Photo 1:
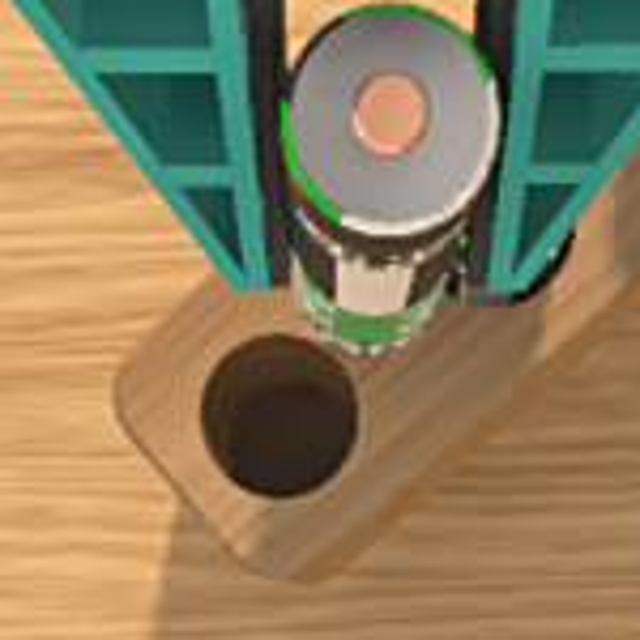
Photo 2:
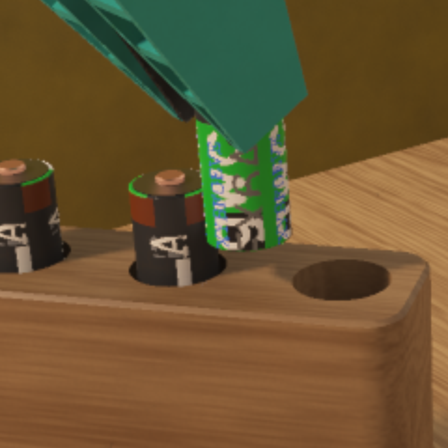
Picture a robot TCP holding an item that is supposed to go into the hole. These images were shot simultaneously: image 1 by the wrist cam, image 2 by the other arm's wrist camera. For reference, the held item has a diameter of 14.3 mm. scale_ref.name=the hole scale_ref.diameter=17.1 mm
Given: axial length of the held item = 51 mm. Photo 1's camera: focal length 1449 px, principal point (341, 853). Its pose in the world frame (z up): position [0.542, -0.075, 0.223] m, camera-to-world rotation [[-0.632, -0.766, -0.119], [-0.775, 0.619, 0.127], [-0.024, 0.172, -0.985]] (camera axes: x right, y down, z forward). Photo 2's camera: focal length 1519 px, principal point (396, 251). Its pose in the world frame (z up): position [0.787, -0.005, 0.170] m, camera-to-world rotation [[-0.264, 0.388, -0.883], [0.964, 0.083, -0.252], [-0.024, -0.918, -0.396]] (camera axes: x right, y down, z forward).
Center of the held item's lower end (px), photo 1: (367, 281)
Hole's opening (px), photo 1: (279, 417)
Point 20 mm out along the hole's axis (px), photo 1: (264, 390)
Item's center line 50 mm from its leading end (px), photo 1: (390, 117)
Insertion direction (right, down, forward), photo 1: [0.02, -0.17, 0.98]
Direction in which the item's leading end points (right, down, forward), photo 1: [-0.01, -0.18, 0.98]
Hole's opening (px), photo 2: (341, 279)
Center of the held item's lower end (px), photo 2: (249, 237)
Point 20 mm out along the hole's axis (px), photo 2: (337, 168)
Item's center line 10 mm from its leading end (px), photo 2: (245, 181)
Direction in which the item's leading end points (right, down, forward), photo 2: [0.04, 0.93, 0.37]
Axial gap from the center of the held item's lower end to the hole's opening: 8 mm
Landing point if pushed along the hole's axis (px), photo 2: (252, 279)
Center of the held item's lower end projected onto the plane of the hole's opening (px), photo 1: (367, 297)

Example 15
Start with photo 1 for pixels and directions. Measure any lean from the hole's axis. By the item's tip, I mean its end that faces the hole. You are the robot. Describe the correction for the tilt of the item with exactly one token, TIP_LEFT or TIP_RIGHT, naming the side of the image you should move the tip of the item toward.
TIP_RIGHT

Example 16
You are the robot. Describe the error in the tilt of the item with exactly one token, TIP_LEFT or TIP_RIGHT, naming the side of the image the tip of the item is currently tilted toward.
TIP_LEFT

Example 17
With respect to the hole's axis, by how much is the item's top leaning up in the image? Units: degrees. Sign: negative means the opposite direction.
0

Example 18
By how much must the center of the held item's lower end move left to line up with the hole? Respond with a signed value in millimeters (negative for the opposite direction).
+9

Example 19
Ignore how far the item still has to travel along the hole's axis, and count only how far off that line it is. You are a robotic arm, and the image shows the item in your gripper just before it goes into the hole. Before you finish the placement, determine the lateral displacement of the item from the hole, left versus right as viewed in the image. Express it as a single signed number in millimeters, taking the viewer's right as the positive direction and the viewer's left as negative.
+9 mm

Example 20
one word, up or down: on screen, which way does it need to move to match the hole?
down

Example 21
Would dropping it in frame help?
Yes

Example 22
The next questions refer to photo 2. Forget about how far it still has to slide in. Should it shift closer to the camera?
Yes

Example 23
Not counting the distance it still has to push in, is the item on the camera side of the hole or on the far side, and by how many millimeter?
On the far side, 2 mm.
